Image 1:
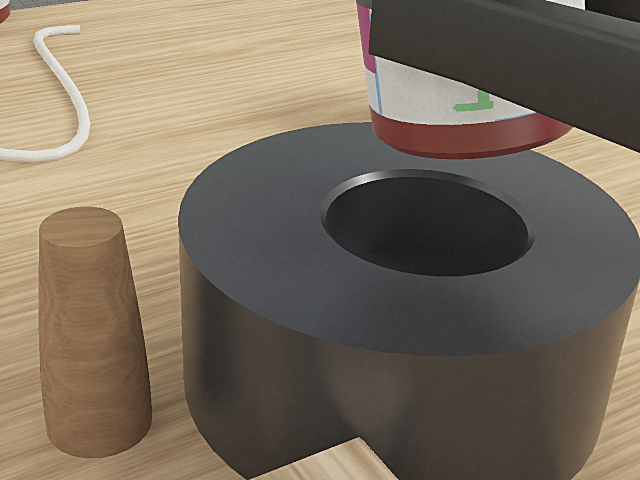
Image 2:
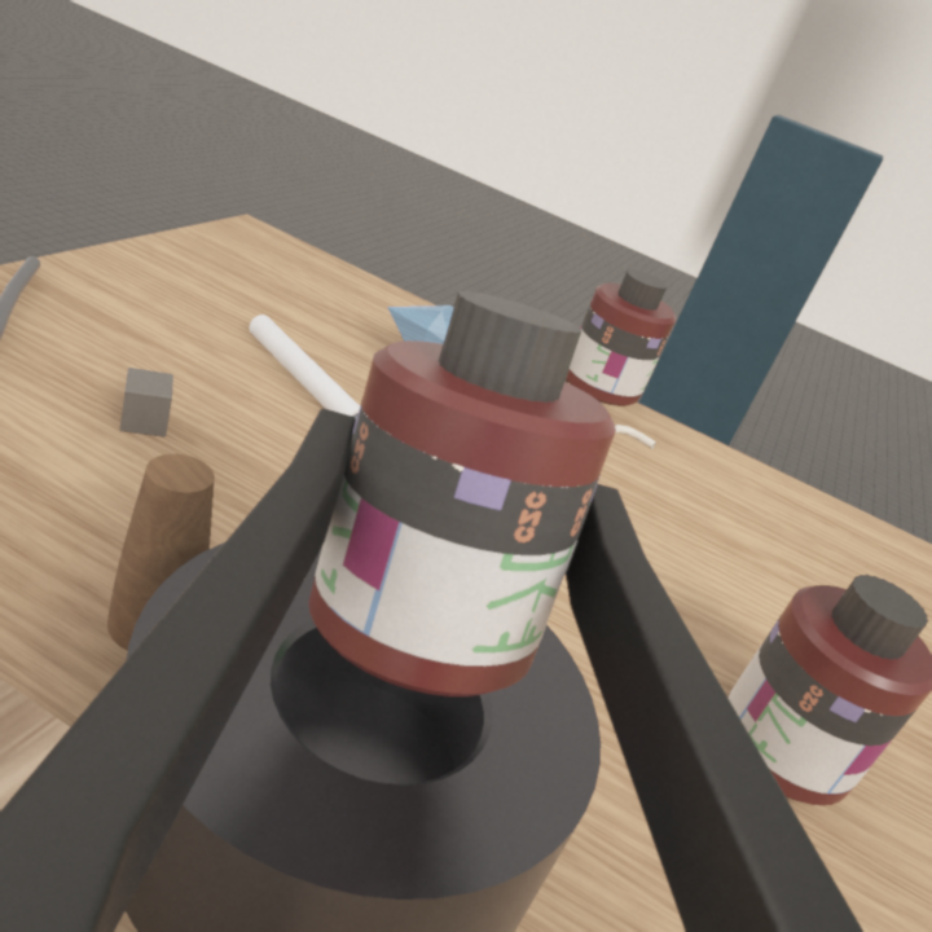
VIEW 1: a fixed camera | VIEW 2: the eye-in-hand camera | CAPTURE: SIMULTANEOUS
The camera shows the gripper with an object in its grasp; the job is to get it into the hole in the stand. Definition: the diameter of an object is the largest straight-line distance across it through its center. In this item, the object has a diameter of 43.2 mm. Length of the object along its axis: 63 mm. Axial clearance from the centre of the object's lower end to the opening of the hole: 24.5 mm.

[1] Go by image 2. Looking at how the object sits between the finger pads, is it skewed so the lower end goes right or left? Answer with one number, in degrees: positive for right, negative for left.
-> 0.8
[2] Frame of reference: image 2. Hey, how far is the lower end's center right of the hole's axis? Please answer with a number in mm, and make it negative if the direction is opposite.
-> 2.6
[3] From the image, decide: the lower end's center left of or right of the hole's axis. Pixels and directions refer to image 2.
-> Right
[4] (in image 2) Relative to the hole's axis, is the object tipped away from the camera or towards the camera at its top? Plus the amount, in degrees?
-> Away, 12.0°
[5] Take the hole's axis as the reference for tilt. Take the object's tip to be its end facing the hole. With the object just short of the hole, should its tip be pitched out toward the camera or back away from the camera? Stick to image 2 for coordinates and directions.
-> Back away from the camera
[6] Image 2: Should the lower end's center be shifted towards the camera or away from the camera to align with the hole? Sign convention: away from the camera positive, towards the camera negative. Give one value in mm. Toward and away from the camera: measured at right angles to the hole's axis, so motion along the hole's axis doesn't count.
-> 8.1
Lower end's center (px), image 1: x=478, y=124
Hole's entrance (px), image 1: x=427, y=217
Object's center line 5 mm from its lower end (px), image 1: x=476, y=100
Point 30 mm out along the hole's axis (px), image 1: x=442, y=90
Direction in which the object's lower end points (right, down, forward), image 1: [0.14, 0.90, 0.42]
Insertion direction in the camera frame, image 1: [-0.05, 0.86, 0.51]
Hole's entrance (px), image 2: x=384, y=689
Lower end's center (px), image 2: x=419, y=632
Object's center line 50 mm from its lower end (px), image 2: x=497, y=382
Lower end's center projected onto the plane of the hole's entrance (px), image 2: x=386, y=720
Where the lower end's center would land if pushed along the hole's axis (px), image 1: x=463, y=227
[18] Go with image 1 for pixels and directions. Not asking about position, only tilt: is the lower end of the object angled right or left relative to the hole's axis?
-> Right
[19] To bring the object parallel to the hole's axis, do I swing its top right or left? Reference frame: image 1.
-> Right
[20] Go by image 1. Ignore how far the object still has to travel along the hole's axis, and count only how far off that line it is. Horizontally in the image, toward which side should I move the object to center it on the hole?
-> The left.
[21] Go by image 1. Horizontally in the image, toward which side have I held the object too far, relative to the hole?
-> The right.
